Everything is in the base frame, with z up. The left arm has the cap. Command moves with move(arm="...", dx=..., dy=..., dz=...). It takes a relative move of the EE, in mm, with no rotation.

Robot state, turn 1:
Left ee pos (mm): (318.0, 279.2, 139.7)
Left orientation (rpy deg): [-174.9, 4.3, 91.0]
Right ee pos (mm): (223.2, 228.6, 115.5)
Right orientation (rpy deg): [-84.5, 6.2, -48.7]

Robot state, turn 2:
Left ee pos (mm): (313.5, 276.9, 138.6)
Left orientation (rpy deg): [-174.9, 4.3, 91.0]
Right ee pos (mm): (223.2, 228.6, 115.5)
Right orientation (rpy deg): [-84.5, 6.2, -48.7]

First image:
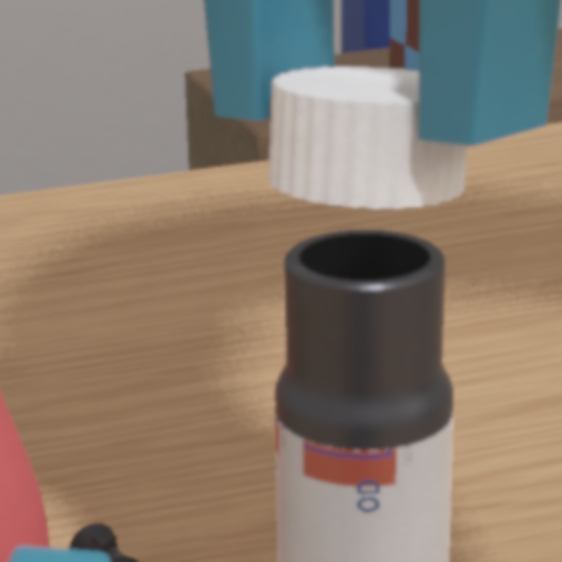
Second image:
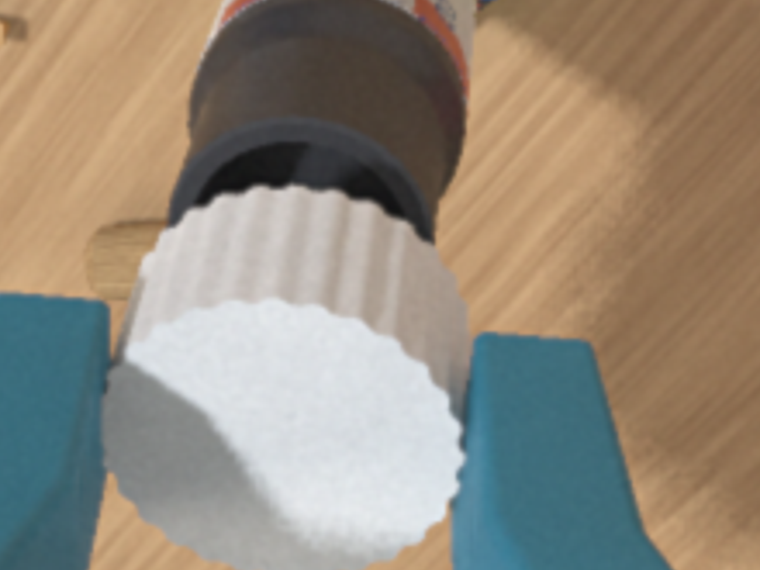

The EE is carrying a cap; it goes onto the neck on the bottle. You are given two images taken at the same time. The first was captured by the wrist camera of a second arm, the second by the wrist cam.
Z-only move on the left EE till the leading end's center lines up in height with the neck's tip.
move(arm="left", dx=0.0, dy=0.0, dz=-10.7)
